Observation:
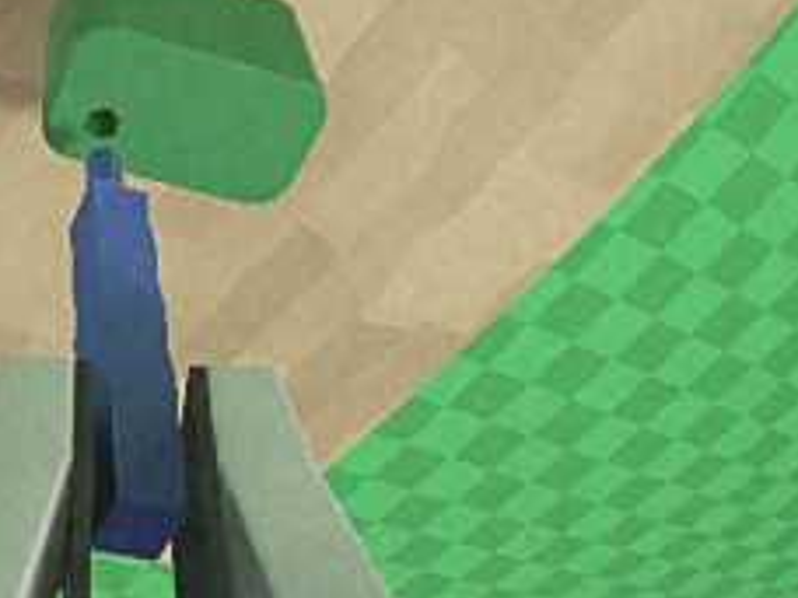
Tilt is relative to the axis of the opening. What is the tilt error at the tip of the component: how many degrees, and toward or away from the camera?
3.9° away from the camera

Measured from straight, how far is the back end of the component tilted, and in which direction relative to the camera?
3.9°, toward the camera

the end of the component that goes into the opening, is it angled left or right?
left
